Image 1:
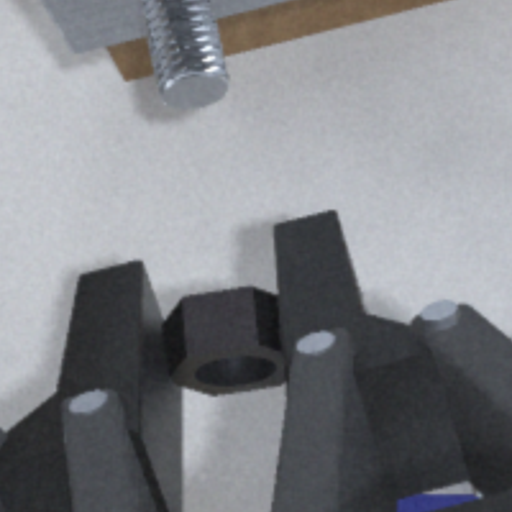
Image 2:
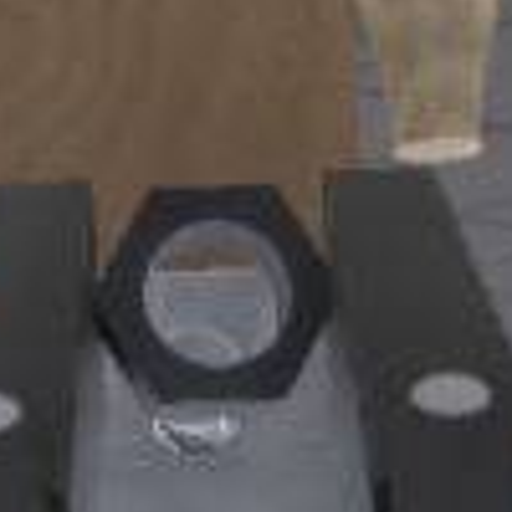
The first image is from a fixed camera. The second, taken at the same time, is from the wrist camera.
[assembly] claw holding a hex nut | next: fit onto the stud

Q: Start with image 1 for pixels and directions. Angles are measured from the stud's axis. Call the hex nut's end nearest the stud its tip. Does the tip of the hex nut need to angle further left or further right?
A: Further left
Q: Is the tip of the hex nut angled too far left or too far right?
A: Too far right
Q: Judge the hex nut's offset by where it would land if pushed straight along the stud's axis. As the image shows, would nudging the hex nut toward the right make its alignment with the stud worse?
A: No
